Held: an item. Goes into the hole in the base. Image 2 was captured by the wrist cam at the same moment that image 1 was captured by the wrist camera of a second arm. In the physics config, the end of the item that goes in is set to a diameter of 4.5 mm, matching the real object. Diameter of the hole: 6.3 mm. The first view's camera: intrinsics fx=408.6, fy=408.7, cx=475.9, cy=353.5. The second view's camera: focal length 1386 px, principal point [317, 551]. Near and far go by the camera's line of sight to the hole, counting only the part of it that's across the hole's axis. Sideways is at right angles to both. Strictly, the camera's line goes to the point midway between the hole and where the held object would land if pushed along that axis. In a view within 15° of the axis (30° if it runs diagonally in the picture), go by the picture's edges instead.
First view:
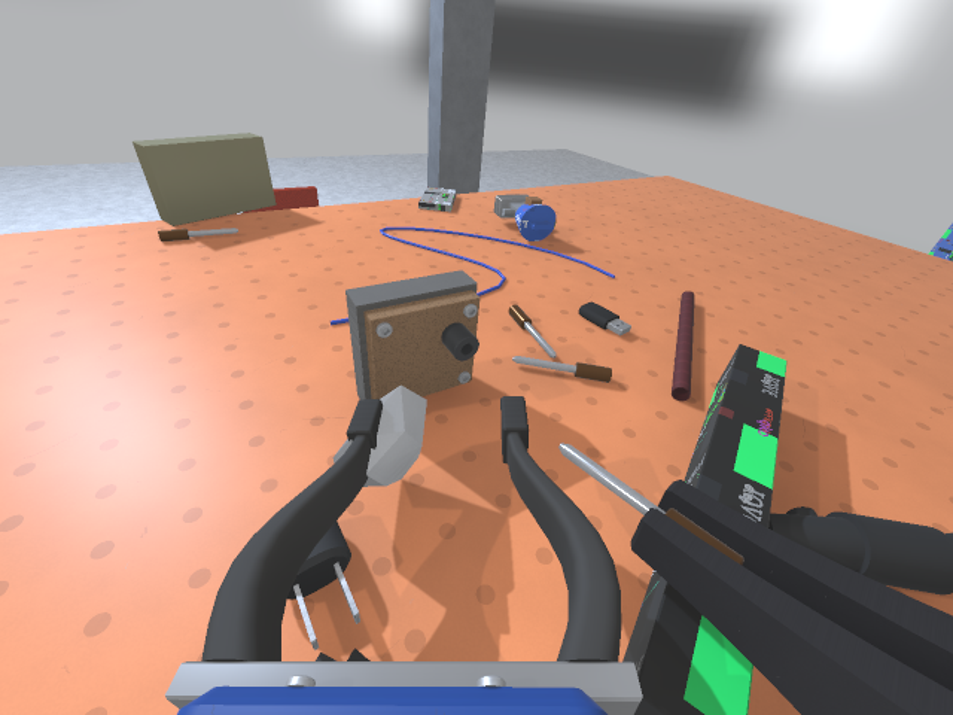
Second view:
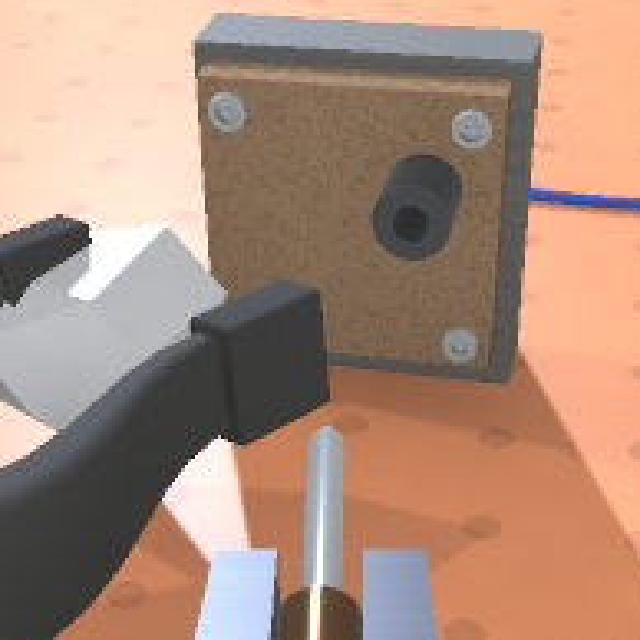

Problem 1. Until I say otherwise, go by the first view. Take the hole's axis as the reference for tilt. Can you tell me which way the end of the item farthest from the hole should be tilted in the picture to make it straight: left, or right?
Left

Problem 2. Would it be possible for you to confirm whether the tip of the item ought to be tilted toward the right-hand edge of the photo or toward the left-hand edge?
It ought to be tilted toward the right-hand edge.
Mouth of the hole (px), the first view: [467, 349]
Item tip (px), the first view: [560, 445]
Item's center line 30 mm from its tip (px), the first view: [638, 502]
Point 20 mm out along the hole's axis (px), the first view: [490, 374]
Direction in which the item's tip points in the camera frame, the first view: [-0.68, -0.45, 0.59]
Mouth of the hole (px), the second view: [410, 224]
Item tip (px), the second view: [327, 432]
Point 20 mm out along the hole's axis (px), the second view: [387, 280]
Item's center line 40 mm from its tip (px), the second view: [320, 628]
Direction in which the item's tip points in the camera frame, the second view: [0.02, -0.59, 0.81]
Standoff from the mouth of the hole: 65 mm
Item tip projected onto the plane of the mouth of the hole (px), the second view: [415, 215]
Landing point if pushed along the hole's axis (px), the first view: [468, 346]
